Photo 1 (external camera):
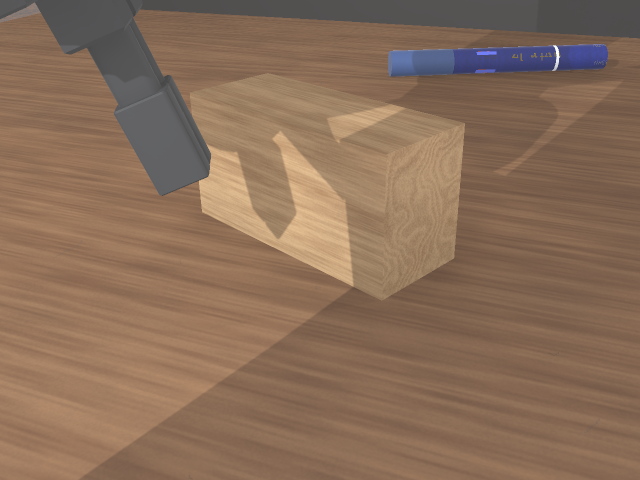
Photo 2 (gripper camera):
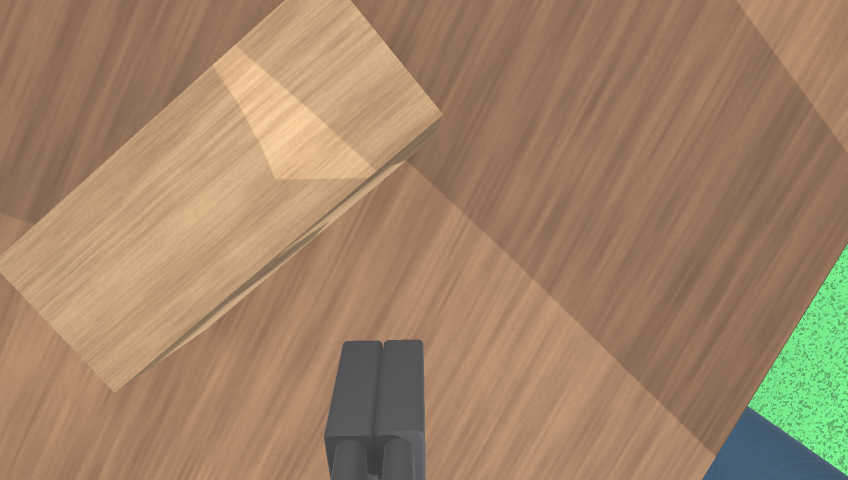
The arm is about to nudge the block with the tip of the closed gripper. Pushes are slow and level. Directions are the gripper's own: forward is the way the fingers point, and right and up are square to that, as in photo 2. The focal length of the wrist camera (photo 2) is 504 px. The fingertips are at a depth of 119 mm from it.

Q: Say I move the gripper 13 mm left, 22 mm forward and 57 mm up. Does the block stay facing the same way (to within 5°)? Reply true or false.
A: false

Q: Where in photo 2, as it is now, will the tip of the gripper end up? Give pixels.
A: [317, 100]

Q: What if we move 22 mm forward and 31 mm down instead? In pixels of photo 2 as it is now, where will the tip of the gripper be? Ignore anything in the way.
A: [394, 396]

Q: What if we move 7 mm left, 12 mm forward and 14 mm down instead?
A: [365, 376]

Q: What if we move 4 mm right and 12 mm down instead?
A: [402, 401]
